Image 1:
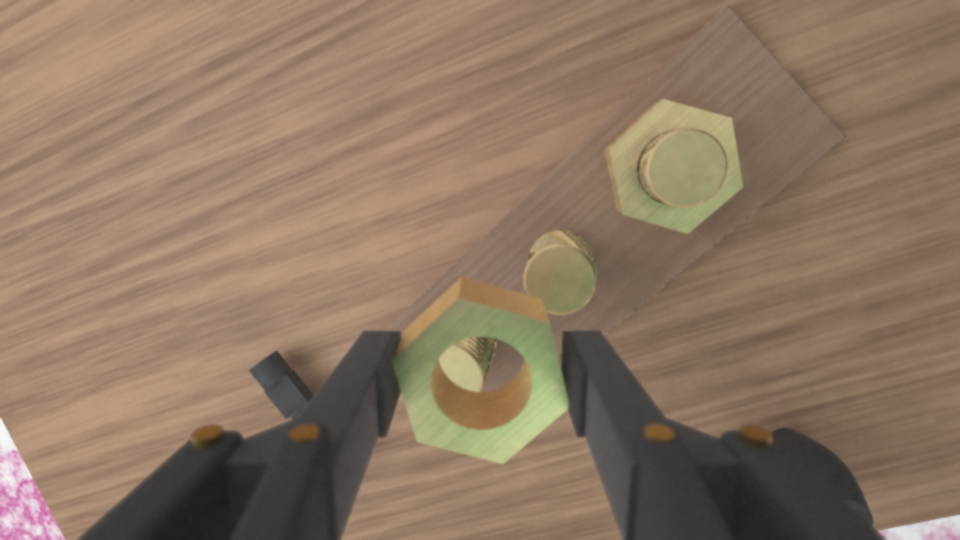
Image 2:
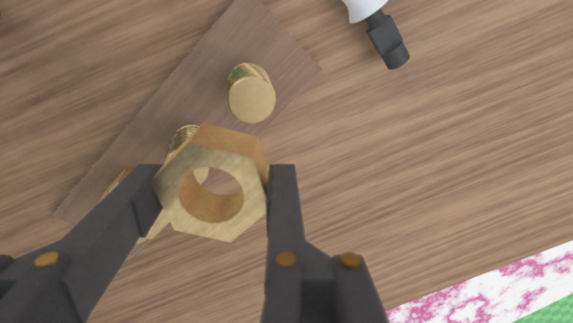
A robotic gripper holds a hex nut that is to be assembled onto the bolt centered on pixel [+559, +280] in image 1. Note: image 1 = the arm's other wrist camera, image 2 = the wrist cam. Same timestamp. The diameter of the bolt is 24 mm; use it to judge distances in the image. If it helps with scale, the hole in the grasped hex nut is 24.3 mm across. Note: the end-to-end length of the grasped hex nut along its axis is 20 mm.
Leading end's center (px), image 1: [481, 351]
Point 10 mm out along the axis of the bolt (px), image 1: [559, 287]
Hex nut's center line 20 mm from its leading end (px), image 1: [481, 383]
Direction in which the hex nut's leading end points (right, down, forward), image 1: [0.00, -0.23, 0.97]
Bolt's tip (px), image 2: [185, 170]
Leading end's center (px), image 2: [221, 170]
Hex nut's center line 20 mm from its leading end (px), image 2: [211, 195]
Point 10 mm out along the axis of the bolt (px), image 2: [182, 180]
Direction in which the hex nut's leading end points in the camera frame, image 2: [0.00, -0.44, 0.90]
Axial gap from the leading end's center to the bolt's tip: 29.0 mm
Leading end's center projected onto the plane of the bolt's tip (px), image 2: [223, 142]
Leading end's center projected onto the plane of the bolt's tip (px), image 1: [494, 321]
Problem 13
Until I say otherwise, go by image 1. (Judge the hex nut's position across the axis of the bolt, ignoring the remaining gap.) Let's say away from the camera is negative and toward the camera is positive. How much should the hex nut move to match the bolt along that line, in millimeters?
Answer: +18.7 mm
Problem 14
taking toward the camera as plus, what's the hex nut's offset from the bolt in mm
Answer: -18.7 mm
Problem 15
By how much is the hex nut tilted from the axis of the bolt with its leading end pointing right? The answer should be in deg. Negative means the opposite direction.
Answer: -9
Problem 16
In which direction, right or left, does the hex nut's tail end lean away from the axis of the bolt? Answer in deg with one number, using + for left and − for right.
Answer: -9
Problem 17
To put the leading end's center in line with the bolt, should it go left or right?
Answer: Right
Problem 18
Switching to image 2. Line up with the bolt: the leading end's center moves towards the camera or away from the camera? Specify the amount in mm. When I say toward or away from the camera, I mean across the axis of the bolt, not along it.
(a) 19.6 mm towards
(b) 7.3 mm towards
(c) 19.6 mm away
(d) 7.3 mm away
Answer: c
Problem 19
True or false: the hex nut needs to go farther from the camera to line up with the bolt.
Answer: True
